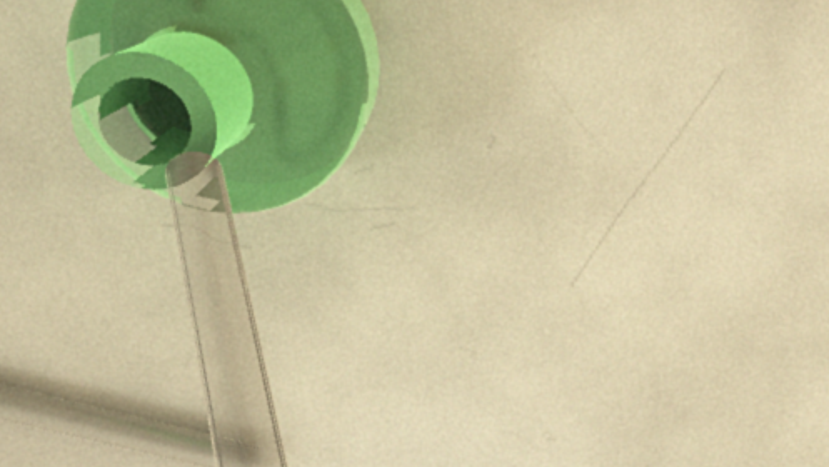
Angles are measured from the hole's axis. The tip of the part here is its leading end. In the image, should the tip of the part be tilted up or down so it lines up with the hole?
down
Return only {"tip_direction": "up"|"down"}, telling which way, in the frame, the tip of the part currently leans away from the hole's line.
{"tip_direction": "up"}
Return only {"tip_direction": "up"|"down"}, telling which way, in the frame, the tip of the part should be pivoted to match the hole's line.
{"tip_direction": "down"}
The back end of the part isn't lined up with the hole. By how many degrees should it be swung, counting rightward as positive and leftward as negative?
-12.2°
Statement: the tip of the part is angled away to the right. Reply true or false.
false
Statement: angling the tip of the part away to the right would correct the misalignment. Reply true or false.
true
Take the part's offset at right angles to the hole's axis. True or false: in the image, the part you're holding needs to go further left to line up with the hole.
True
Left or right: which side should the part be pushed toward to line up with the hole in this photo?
left
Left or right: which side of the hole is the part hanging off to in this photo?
right
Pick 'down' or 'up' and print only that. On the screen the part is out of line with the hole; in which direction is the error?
down
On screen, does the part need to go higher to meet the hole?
Yes
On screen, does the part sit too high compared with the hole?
No
